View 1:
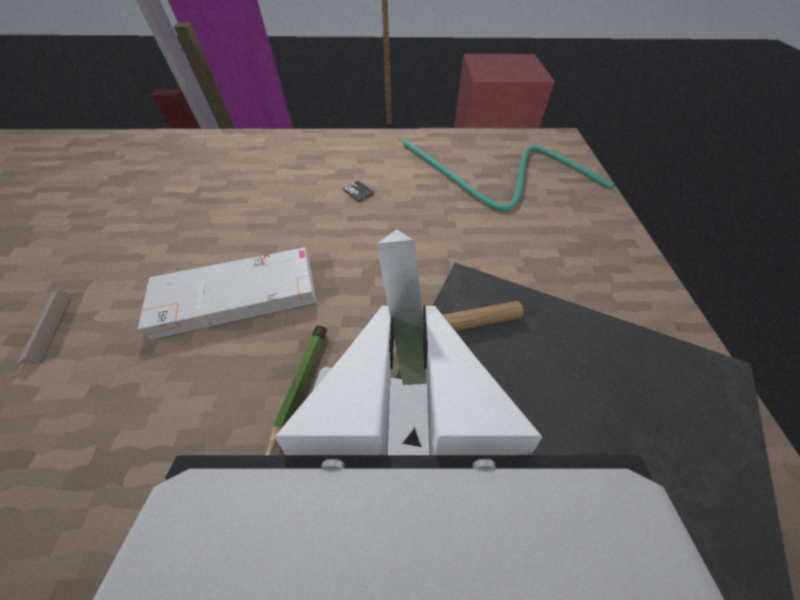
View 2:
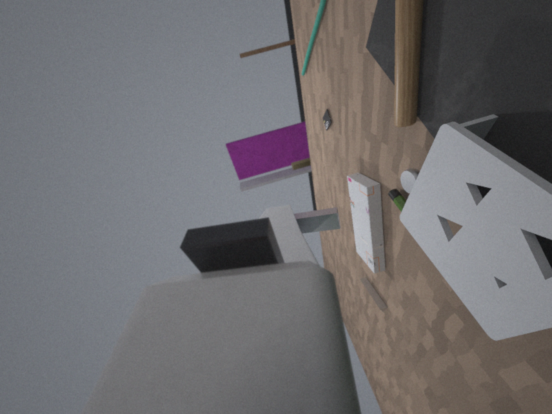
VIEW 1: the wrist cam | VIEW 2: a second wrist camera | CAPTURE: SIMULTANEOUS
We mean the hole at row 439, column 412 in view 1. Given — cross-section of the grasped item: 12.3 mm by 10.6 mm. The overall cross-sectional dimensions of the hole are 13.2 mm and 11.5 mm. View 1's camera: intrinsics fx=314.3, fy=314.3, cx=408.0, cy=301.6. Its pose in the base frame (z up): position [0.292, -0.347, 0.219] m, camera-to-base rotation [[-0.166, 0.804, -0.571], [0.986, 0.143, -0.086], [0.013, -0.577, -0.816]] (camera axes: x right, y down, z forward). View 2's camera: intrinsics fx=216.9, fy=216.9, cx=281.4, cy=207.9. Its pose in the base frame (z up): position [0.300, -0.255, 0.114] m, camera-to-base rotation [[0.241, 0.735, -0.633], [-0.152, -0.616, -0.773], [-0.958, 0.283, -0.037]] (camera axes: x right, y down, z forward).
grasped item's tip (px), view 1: (416, 378)
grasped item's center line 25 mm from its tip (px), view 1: (410, 338)
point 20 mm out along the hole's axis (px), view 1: (413, 431)
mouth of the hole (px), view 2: (477, 192)
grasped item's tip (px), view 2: (338, 216)
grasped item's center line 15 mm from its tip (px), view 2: (310, 220)
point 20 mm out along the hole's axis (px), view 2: (440, 203)
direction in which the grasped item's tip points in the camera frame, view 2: [0.94, -0.15, -0.29]
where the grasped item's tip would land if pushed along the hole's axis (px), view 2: (458, 180)
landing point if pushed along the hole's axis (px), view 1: (412, 419)
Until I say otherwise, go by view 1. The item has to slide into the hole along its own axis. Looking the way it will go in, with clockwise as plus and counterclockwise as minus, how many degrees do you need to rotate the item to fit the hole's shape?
+10°
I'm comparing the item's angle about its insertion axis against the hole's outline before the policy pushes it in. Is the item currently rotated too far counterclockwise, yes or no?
Yes.
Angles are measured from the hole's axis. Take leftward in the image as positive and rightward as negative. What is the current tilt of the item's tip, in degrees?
-7°
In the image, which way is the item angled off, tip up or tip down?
Tip down
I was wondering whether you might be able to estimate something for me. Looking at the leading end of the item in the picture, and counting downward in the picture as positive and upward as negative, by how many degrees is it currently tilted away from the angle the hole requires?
+19°
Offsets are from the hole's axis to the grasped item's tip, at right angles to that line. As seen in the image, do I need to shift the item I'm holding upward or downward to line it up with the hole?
downward
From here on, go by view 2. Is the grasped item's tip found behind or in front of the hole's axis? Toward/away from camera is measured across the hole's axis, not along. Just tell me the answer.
behind
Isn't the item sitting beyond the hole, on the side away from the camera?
Yes
